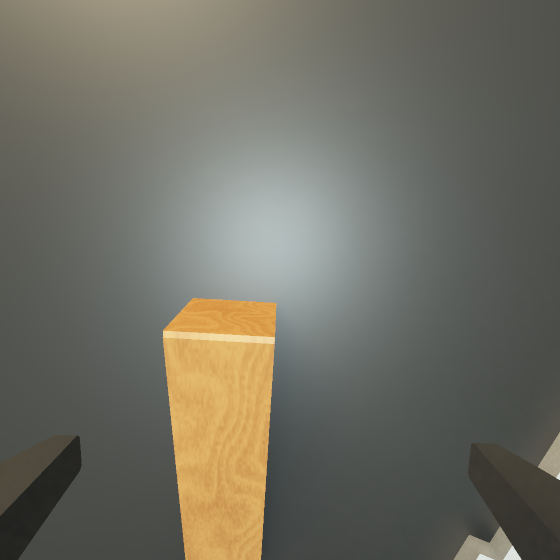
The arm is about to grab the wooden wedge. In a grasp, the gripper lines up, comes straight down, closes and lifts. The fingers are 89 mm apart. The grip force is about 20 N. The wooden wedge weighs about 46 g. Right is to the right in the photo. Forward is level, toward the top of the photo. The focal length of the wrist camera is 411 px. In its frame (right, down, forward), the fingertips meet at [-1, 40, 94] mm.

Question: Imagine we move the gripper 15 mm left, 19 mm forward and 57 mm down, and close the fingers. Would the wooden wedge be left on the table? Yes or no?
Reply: No

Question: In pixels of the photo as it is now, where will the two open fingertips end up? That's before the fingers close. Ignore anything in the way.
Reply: [108, 307] and [359, 312]

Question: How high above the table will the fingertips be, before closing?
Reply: 8 mm
